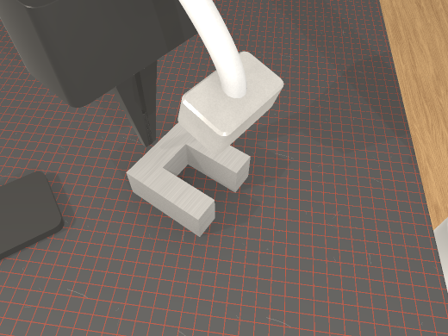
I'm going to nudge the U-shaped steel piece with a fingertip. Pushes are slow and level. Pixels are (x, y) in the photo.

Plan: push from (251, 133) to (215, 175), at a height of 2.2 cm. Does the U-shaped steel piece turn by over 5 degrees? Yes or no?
Yes
